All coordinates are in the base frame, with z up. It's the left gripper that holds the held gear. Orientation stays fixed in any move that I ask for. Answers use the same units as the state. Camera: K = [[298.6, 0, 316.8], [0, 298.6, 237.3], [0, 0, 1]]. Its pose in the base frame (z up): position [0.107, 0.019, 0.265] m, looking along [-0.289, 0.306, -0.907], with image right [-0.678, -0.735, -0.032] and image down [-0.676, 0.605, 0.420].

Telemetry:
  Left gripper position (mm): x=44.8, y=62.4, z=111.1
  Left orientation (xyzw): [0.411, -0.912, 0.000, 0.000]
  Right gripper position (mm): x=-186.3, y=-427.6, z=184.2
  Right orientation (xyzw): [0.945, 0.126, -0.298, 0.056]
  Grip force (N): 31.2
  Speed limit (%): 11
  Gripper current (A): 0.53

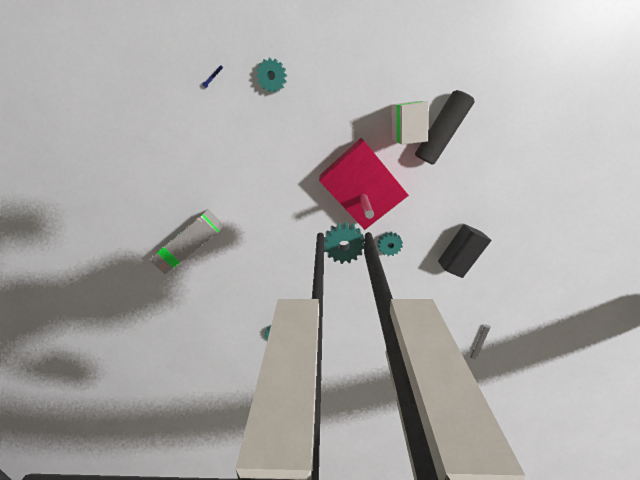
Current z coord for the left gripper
111.1 mm
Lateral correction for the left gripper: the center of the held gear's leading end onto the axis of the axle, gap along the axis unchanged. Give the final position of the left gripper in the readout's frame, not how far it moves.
x=30.5, y=47.3, z=111.1
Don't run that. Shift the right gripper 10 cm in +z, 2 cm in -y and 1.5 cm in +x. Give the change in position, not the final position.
x=15.0, y=-20.0, z=100.0
